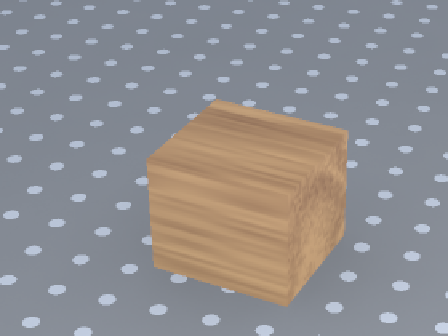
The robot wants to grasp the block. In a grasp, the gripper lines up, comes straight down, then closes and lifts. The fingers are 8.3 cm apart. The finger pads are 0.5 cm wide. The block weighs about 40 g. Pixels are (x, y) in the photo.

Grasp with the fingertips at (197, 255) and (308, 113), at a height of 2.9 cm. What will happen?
It's held firmly, and lifts cleanly.
